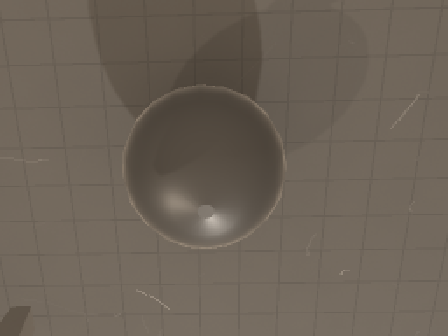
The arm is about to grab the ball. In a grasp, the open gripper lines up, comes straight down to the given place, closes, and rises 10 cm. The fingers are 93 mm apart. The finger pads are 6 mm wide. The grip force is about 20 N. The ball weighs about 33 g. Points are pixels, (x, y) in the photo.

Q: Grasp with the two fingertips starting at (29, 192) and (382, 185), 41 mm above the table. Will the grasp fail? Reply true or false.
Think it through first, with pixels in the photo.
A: Way in: clear.
The fingers overlap it by 6 mm from their tips.
They meet a corner or a slope.
That's too steep for friction to hold.
Answer: true
